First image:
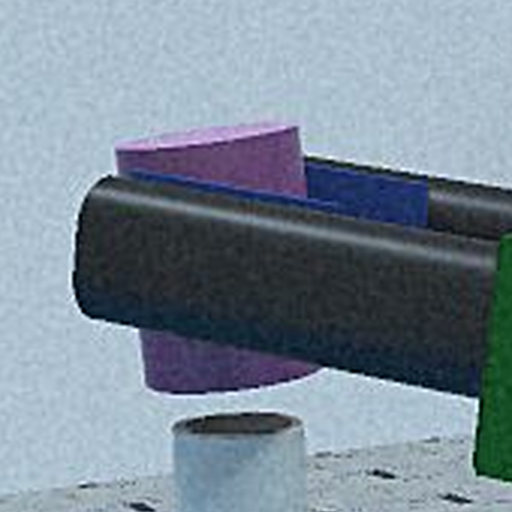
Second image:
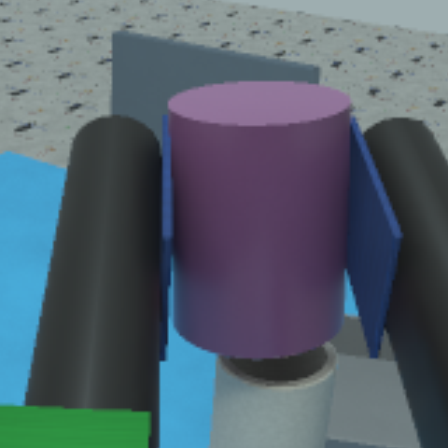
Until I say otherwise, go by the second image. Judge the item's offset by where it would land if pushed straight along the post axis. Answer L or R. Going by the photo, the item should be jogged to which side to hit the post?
R

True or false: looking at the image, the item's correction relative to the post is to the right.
True

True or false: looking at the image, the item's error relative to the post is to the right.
False

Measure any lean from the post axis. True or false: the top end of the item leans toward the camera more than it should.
False

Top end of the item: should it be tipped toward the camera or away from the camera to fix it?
toward

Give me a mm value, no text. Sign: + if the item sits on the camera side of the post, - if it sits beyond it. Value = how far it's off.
2

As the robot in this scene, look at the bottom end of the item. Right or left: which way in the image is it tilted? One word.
right
